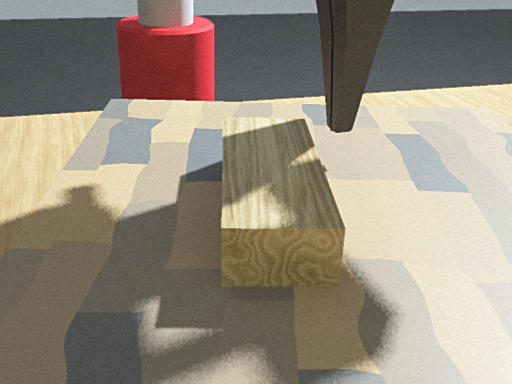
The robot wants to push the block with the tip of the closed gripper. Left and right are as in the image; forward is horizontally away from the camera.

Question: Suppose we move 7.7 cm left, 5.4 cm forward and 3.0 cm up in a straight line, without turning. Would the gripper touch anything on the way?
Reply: No
